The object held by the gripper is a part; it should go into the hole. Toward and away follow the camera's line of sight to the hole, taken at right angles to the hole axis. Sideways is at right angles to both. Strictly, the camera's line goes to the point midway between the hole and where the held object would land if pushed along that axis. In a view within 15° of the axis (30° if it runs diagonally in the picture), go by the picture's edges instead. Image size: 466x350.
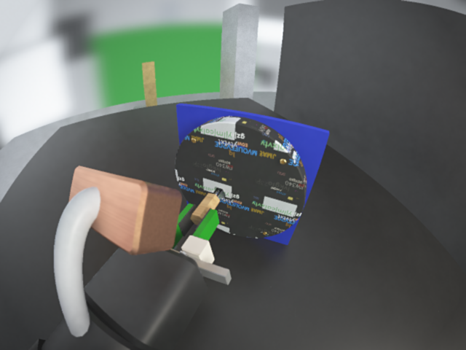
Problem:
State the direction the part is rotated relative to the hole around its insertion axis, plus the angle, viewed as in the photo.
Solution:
counterclockwise, 9°
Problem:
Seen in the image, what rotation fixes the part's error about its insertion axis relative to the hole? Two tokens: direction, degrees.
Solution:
clockwise 9
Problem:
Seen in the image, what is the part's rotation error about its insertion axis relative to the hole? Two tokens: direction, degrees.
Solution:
anticlockwise 9
